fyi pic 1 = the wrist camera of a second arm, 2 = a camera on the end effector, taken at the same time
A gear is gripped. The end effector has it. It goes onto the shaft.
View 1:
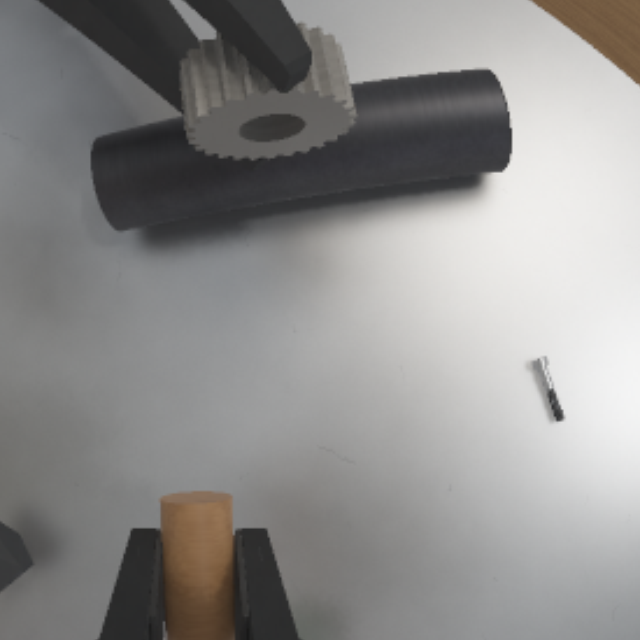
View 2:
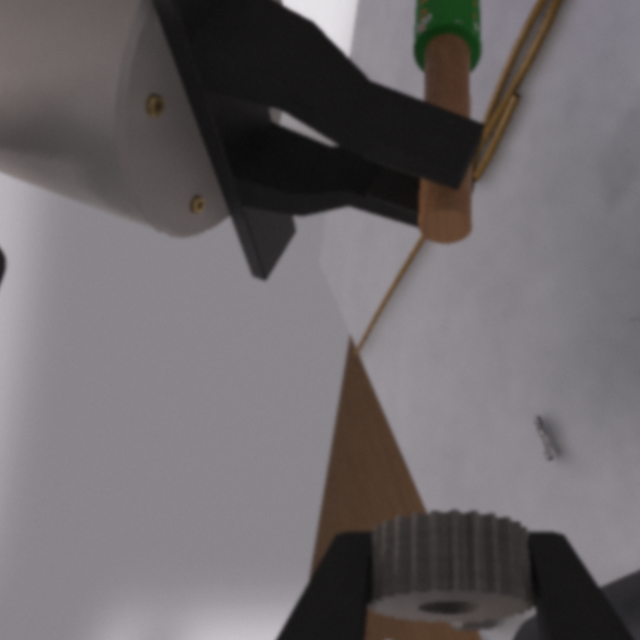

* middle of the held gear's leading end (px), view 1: [272, 128]
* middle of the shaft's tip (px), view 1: [196, 497]
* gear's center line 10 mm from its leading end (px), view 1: [264, 83]
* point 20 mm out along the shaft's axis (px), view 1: [192, 382]
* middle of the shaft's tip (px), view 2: [445, 227]
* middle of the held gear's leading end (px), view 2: [449, 534]
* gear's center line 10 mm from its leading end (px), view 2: [450, 585]
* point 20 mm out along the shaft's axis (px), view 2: [444, 299]
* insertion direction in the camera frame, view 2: [0.02, -0.88, 0.48]
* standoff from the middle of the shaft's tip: 67.2 mm
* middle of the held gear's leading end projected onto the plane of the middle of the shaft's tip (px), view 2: [451, 268]
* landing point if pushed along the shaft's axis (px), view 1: [287, 491]
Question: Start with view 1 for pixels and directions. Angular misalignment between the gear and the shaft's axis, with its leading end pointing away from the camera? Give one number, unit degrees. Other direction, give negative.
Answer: -0.7
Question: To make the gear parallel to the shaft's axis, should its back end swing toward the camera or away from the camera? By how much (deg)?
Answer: 0.7° toward
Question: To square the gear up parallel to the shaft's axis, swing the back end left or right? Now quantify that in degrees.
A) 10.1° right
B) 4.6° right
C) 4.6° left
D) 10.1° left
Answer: B
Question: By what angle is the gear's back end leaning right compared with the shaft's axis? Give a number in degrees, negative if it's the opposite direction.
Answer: -4.6
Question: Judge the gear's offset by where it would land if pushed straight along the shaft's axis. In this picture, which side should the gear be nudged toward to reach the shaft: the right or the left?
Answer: It should be nudged toward the left.
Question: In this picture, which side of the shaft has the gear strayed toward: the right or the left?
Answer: It has strayed toward the right.
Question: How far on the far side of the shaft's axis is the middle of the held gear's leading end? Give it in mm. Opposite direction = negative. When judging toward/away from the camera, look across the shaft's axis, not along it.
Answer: 3.7
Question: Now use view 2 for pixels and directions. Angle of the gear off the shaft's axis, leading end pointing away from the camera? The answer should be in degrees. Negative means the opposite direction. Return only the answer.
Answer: 4.4
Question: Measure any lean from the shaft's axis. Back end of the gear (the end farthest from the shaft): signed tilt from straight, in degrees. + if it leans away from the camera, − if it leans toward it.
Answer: -4.4°
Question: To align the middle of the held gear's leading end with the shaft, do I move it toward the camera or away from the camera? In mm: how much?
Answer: 16.5 mm toward
